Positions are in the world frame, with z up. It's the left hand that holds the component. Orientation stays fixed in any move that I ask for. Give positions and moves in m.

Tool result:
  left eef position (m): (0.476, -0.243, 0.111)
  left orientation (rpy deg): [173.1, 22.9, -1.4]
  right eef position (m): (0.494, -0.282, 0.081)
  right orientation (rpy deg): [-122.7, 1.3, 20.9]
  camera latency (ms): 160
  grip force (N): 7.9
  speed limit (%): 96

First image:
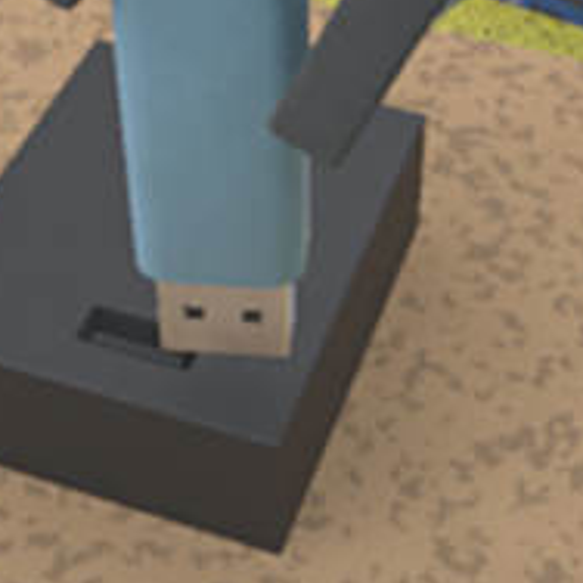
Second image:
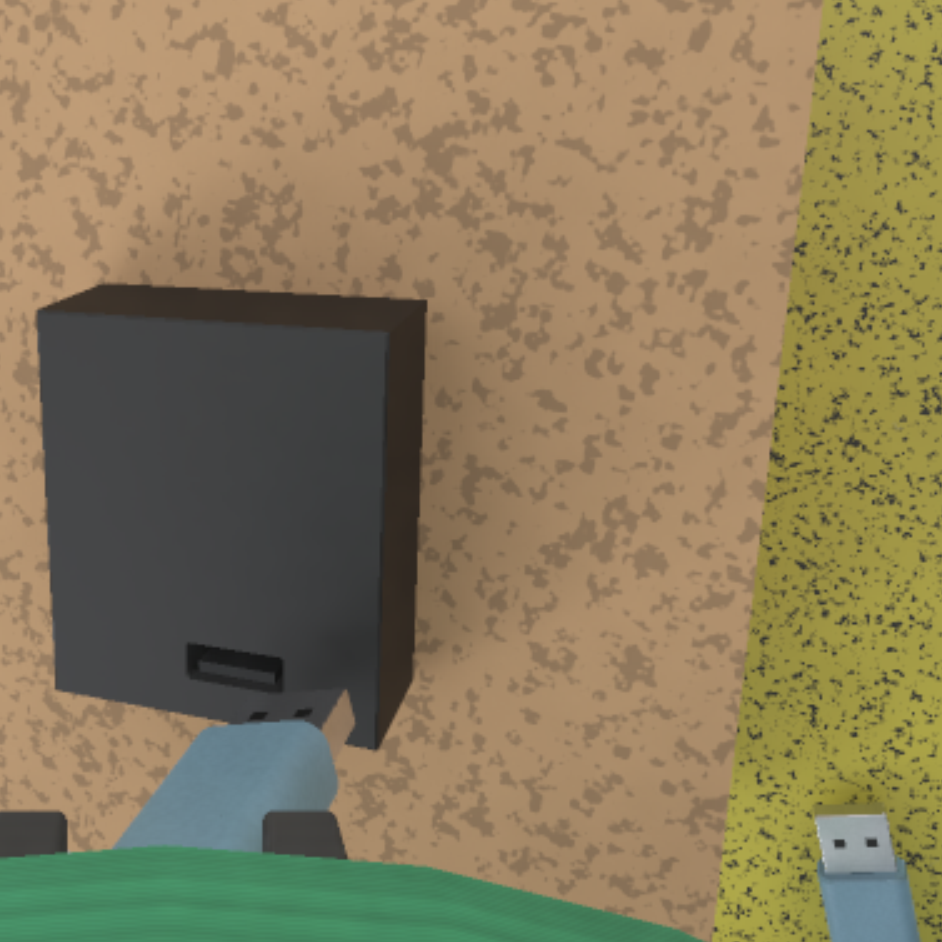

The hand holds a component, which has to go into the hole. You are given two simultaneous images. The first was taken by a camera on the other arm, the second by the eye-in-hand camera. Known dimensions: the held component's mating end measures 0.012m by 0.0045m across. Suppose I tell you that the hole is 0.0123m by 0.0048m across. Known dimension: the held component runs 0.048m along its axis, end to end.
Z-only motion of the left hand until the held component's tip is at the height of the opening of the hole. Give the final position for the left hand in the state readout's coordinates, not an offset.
(0.476, -0.243, 0.106)

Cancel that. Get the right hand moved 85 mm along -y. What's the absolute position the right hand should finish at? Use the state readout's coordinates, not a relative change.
(0.494, -0.367, 0.081)
